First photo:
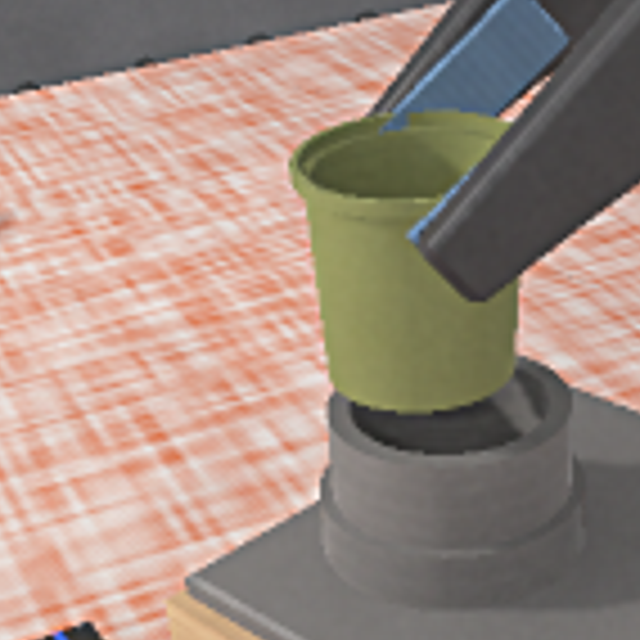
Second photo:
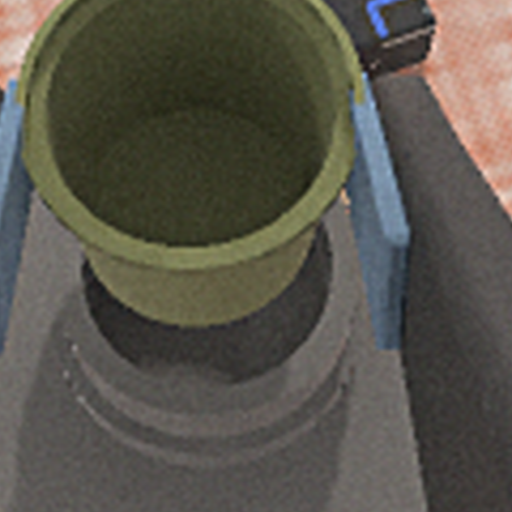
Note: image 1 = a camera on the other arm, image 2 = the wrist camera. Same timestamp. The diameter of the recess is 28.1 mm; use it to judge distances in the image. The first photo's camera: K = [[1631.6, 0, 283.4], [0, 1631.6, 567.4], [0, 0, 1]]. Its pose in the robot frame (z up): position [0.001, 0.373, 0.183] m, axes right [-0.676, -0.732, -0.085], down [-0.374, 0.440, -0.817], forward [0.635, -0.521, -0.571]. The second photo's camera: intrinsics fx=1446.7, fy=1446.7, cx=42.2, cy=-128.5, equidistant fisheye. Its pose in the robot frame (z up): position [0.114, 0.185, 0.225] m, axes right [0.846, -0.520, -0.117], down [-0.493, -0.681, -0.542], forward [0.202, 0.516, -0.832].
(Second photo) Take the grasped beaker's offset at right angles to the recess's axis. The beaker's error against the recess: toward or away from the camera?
Away
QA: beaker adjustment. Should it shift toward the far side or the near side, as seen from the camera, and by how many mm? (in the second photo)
Near side, 4.0 mm
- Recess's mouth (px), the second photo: x=207, y=266
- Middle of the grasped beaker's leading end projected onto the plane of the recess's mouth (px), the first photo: x=423, y=410
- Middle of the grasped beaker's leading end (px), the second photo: x=196, y=212
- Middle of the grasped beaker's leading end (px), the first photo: x=421, y=365
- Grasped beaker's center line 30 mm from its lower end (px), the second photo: x=189, y=101
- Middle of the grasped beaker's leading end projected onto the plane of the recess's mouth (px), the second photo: x=198, y=233
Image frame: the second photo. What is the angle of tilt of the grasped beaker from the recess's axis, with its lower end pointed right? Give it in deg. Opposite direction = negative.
0
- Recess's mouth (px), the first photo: x=448, y=403
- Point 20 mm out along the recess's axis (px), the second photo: x=204, y=206
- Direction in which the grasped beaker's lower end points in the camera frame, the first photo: [0.08, 0.82, 0.57]
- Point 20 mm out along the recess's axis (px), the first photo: x=444, y=272
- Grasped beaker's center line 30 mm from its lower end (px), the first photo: x=412, y=156
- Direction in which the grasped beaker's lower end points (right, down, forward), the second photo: [0.12, 0.54, 0.83]
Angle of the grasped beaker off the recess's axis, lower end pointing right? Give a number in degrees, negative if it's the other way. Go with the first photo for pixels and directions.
0
